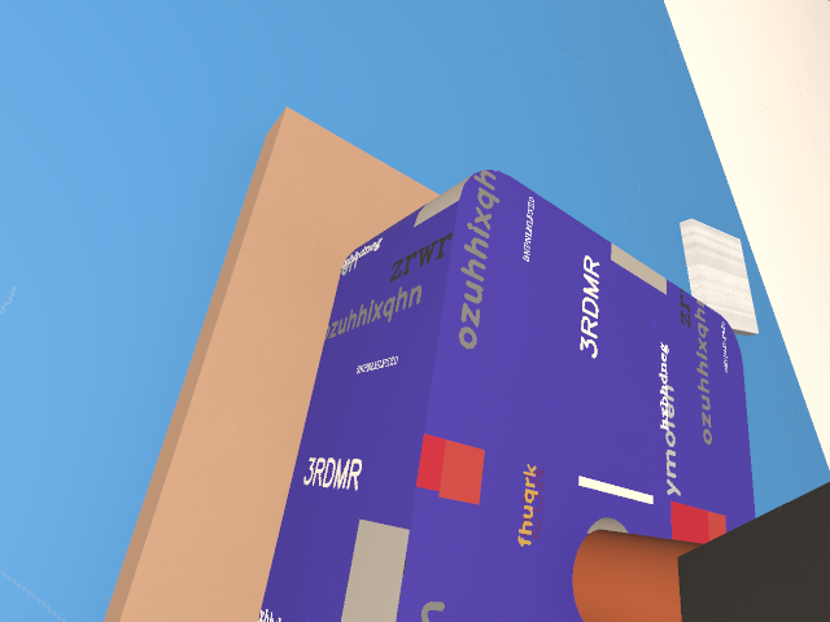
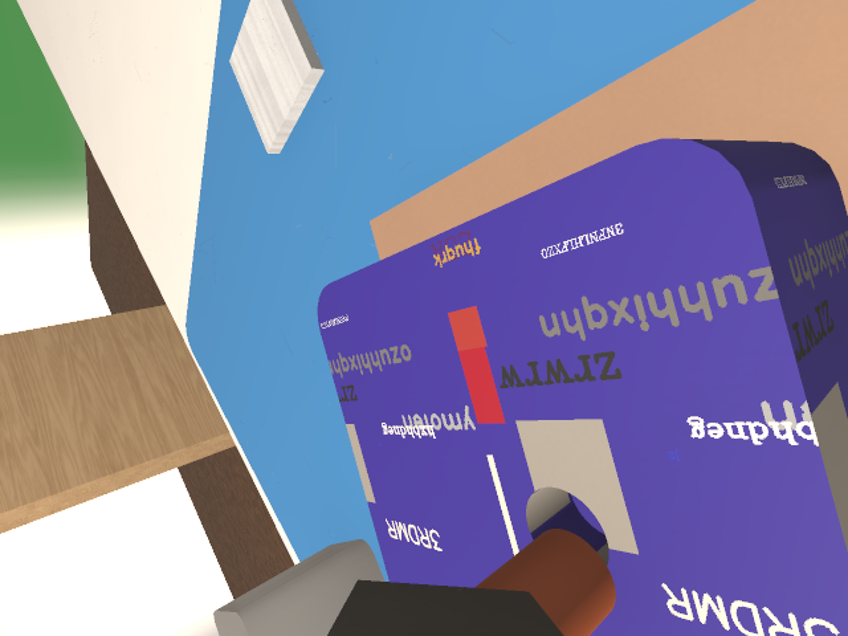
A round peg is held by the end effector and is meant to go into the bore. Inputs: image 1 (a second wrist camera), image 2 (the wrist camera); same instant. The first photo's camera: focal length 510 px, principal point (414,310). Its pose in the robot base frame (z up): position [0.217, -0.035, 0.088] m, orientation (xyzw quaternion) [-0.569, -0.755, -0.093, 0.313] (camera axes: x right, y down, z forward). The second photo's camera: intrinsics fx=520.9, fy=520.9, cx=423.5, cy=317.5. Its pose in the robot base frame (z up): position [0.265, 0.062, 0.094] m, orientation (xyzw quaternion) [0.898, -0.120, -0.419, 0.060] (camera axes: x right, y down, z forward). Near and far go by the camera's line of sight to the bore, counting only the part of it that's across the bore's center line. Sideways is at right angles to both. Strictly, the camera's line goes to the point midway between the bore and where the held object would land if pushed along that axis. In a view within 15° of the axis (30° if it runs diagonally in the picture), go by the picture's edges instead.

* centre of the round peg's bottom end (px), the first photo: (602,579)
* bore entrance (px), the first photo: (609,568)
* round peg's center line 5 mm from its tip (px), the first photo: (640,588)
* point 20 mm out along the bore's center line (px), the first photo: (785,605)
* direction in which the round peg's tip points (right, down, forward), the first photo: [-0.58, 0.22, 0.79]
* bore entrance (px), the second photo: (564,533)
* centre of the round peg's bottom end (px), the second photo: (573,572)
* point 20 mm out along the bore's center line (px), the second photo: (458,622)
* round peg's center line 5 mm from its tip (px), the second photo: (550,594)
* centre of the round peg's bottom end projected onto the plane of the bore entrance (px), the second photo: (581,565)
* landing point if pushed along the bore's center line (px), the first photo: (589,576)
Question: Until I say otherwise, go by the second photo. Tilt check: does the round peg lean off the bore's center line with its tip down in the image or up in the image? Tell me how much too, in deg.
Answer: 0 degrees
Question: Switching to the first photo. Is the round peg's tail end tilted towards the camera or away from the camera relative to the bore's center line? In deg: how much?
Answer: 0 degrees
